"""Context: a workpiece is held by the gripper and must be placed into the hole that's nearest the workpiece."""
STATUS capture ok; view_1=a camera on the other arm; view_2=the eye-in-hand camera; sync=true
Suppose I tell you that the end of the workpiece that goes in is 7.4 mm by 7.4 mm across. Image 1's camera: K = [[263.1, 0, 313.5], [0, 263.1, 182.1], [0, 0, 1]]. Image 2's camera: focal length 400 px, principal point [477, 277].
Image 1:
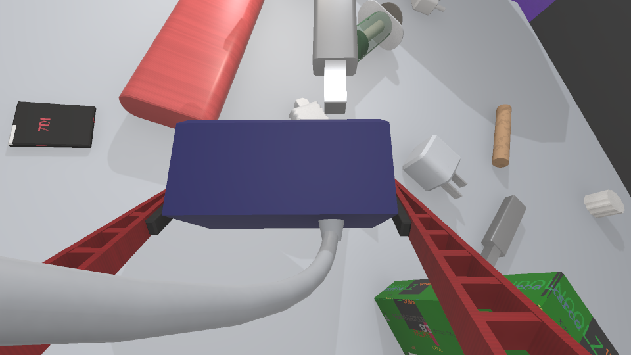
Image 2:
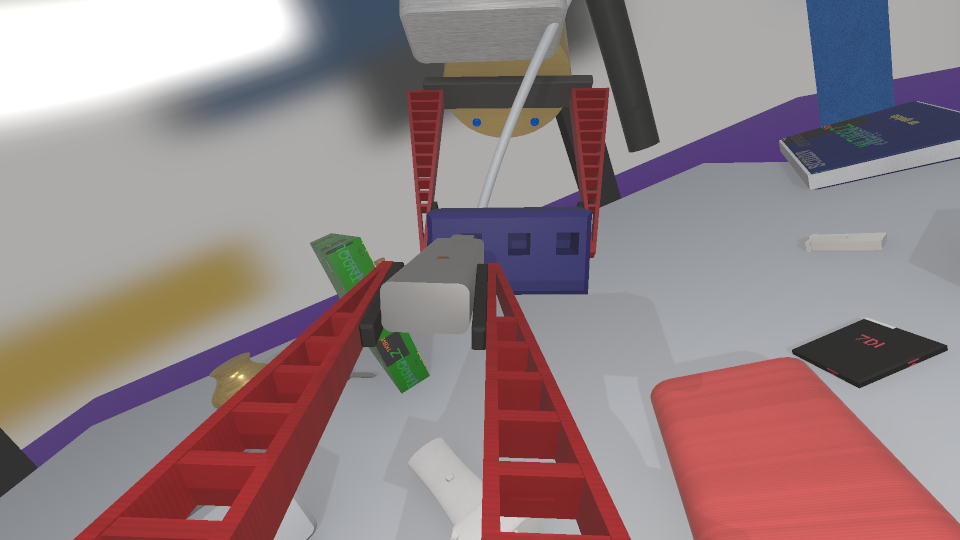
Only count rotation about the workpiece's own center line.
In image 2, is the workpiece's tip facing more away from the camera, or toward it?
away
